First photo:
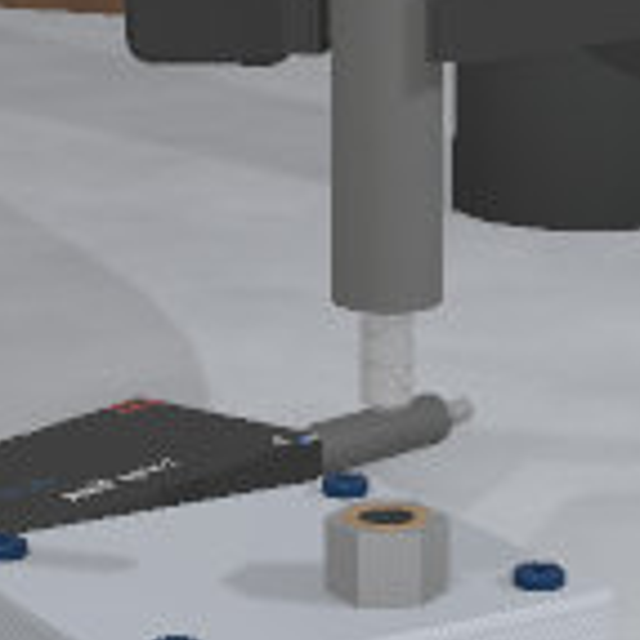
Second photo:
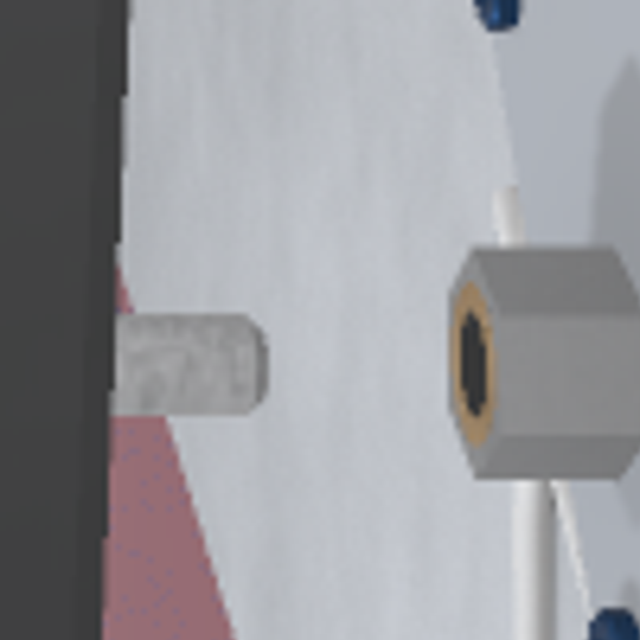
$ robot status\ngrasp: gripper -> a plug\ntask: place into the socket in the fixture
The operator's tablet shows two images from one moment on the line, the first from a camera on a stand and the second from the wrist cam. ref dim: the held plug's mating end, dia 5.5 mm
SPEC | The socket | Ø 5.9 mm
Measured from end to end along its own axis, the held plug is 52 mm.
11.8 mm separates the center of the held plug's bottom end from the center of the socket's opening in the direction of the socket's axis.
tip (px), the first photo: (386, 406)
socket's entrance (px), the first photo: (386, 517)
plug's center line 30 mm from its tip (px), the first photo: (387, 110)
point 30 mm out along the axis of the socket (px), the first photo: (386, 229)
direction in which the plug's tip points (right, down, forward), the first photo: [-0.02, 0.93, 0.36]
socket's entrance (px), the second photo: (473, 364)
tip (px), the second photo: (262, 364)
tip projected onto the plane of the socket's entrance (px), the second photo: (473, 364)
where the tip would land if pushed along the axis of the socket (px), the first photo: (386, 517)
